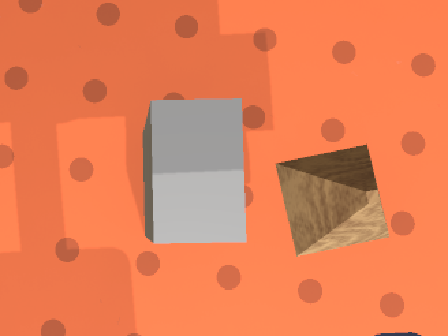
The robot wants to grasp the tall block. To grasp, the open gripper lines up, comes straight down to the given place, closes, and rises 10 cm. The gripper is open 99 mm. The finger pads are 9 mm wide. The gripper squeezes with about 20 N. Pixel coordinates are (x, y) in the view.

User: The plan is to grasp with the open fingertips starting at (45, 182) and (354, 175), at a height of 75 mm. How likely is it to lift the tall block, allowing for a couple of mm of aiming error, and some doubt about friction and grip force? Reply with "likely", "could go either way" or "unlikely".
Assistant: could go either way
